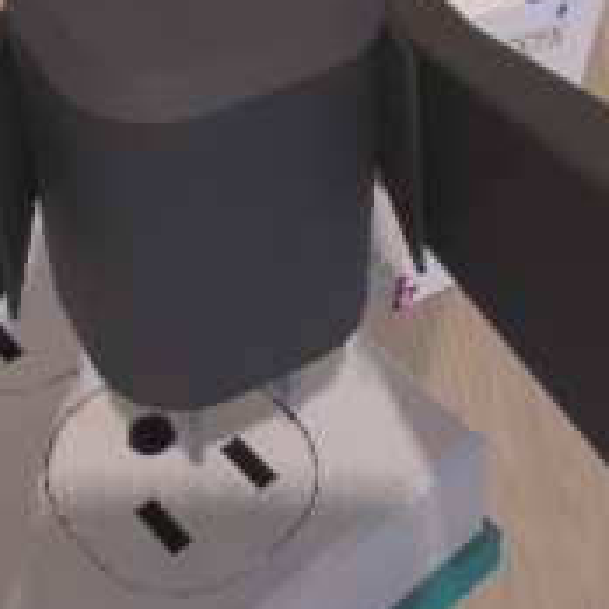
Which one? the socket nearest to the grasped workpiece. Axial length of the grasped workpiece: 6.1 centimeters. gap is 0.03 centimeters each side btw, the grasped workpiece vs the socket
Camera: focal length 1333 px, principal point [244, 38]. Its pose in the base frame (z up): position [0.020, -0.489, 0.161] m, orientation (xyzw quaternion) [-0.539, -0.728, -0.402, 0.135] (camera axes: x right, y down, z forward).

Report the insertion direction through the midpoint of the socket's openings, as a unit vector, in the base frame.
[0.83, 0.56, 0.00]
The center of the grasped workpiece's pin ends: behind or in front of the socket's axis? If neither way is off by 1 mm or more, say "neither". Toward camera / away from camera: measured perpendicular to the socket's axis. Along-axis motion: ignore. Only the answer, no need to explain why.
Behind
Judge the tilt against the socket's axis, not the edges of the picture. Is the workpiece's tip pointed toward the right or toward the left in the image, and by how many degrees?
Toward the left, 2°
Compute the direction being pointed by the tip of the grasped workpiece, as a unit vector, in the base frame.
[0.83, 0.56, -0.06]
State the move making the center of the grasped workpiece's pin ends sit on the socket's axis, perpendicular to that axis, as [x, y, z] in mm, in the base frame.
[3.8, -5.7, 1.1]
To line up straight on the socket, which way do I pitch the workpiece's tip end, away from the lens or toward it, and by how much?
Toward the lens, 3°
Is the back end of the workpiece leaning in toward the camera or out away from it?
toward
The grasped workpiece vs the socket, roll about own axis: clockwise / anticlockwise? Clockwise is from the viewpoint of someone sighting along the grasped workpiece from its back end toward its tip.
Clockwise
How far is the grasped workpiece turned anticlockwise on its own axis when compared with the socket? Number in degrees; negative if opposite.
-12
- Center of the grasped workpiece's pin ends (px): [214, 381]
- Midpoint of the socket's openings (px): [180, 465]
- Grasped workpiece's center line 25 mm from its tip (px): [206, 240]
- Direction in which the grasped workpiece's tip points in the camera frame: [0.02, 0.77, 0.64]
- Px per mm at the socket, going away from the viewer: 7.1
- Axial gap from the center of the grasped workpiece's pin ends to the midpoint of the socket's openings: 8.8 mm
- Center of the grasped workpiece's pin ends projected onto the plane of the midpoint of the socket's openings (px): [220, 427]
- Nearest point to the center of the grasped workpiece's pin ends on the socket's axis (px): [174, 419]
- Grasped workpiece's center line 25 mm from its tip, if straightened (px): [198, 231]
